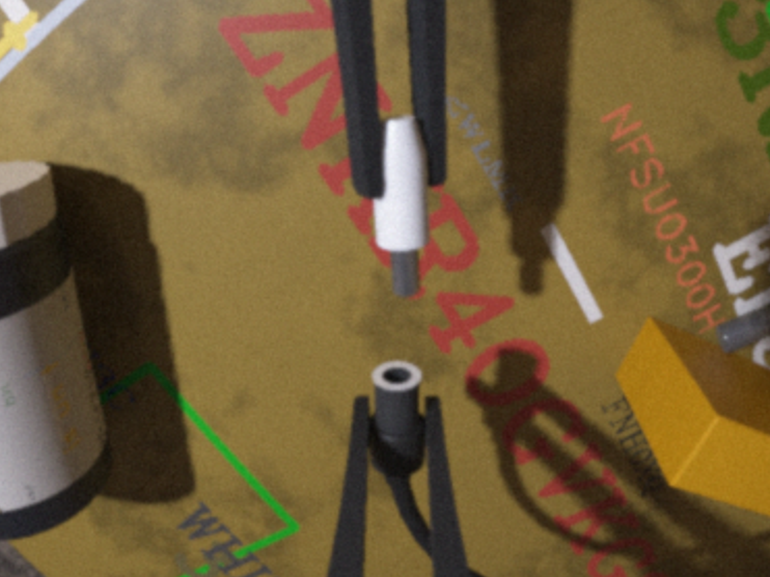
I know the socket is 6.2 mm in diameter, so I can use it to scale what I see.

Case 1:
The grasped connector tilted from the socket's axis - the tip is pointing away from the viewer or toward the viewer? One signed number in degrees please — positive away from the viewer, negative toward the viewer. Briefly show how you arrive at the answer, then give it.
Tip at (406, 293)
30 mm back along its center line: (397, 143)
If it were straight, that would be at (406, 146)
The difference has a component of 4.2 px away from the viewer
At about 1.57 px/mm, that's 4.2 / 1.57 = 2.7 mm
Its back end leans asin(2.7 / 30) = 5° that way, so its tip points toward the viewer
Answer: -5
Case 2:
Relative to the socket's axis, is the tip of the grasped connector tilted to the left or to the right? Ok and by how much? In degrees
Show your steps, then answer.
Tip at (406, 293)
30 mm back along its center line: (397, 143)
If it were straight, that would be at (406, 146)
The difference has a component of 9.0 px to the left
At about 5.6 px/mm, that's 9.0 / 5.6 = 1.6 mm
Its back end leans asin(1.6 / 30) = 3° that way, so its tip points to the right
Answer: right, 3°
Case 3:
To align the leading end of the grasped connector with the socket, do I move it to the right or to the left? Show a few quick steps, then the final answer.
Tip at (406, 293), socket at (396, 375)
Gap along the axis ≈ 18.2 mm
Pushed straight in, it lands at (406, 369)
Its miss has a component of 9.6 px to the right
Scale that way ≈ 4.78 px/mm
Offset = 9.6 / 4.78 = 2.0 mm
Answer: left
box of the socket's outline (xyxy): [382, 367, 411, 384]
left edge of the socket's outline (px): (382, 375)
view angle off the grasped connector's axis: 66°
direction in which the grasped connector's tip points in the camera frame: [0.06, 0.86, 0.50]
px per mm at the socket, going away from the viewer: 2.8
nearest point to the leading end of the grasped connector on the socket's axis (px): (396, 299)
